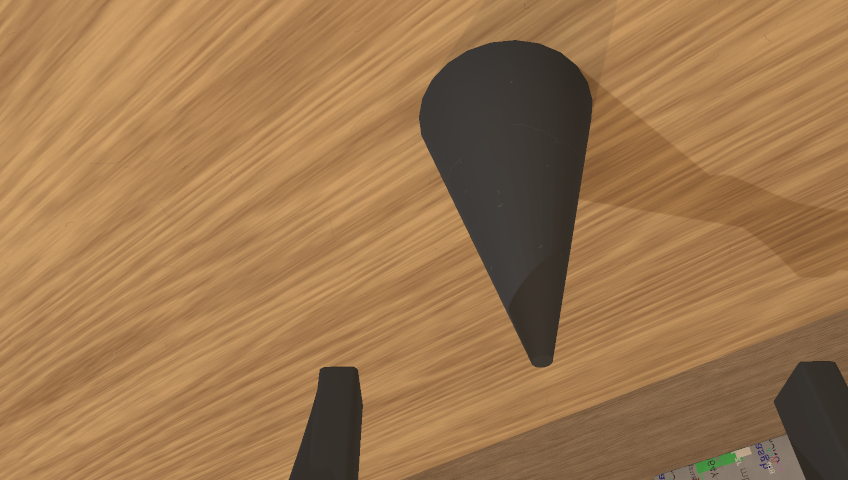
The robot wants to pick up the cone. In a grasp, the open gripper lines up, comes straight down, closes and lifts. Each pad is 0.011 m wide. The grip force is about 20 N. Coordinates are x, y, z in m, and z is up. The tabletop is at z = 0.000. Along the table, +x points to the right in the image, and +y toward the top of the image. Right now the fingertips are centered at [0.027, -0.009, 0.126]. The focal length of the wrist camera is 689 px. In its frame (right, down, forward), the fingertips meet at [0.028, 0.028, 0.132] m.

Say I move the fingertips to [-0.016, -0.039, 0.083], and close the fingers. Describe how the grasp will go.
A finger hits the cone on the way in.

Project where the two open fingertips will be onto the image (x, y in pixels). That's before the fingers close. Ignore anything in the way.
[215, 310] and [520, 307]

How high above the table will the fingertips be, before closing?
0.083 m
